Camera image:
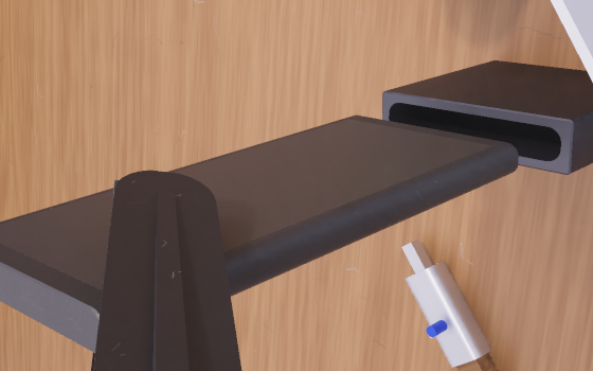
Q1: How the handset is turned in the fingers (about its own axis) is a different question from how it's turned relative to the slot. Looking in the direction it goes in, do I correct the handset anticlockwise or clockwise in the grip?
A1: clockwise
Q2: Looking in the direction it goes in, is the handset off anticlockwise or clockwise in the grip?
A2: anticlockwise
